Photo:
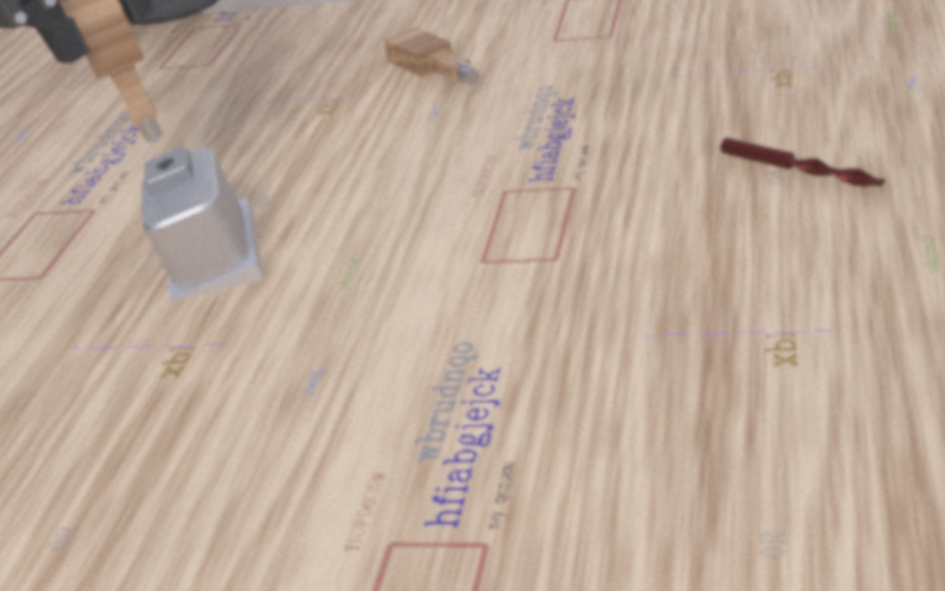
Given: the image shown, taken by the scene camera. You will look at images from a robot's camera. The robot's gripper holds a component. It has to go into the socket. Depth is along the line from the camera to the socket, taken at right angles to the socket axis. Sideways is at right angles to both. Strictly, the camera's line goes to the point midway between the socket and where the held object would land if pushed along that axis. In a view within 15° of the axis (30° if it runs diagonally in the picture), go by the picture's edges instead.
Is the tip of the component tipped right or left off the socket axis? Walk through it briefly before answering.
Tip at [154, 137]
50 mm back along its center line: [108, 40]
If it were straight, that would be at [104, 41]
The difference has a component of 3.8 px right
At about 2.34 px/mm, that's 3.8 / 2.34 = 1.6 mm
Its rear end leans asin(1.6 / 50) = 2° that way, so its tip points left
Final answer: left
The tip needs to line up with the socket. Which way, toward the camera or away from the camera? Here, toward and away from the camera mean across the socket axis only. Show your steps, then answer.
Tip at [154, 137], socket at [165, 163]
Gap along the axis ≈ 12.0 mm
Pushed straight in, it lands at [165, 159]
Its miss has a component of 3.7 px away from the camera
Scale that way ≈ 0.85 px/mm
Offset = 3.7 / 0.85 = 4.4 mm
Final answer: toward
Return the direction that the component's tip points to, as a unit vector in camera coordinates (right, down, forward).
[0.31, 0.84, 0.45]
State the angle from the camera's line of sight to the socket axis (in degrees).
68
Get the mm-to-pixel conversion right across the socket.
2.3
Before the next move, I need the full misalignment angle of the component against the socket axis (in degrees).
2
